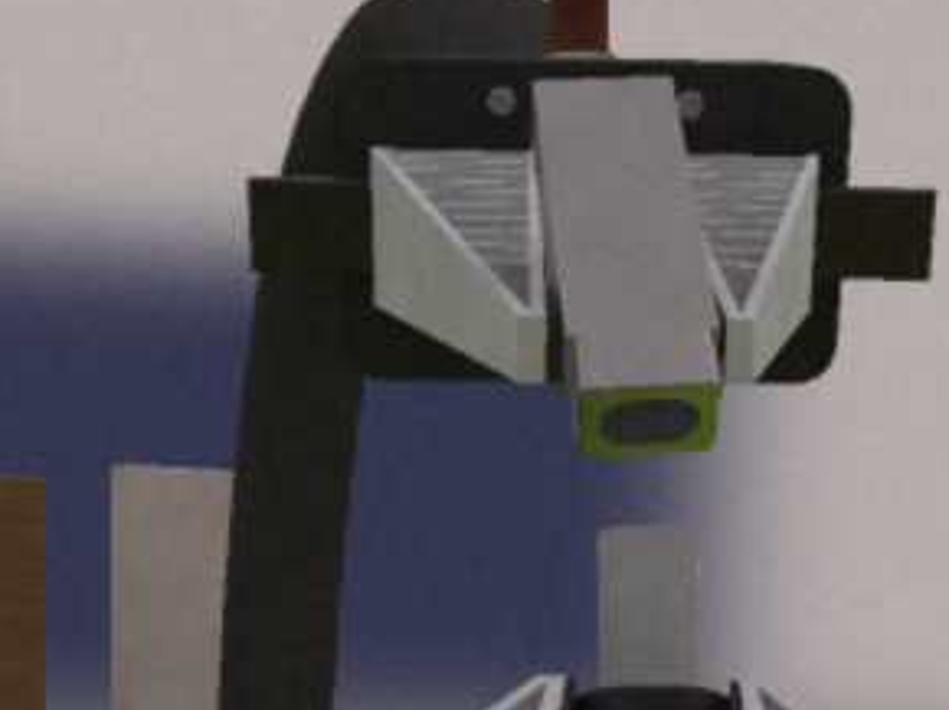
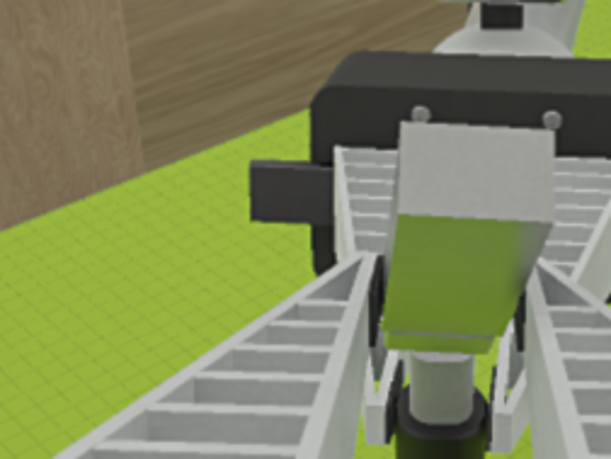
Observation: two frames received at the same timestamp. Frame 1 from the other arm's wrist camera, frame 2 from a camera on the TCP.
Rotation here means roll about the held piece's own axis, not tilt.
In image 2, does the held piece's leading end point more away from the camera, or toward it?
Away
